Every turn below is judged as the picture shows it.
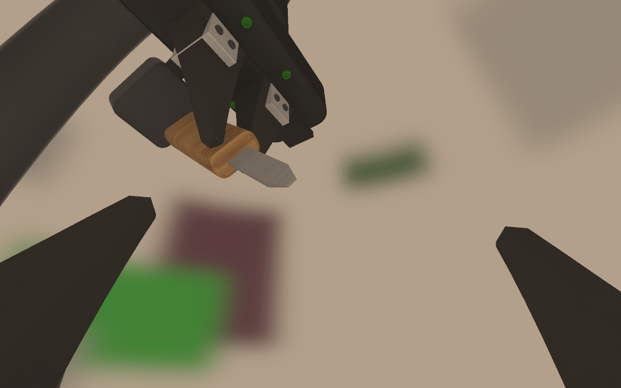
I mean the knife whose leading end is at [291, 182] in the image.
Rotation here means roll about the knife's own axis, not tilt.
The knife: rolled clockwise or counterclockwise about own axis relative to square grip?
clockwise

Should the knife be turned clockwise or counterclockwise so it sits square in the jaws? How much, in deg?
17 degrees counterclockwise
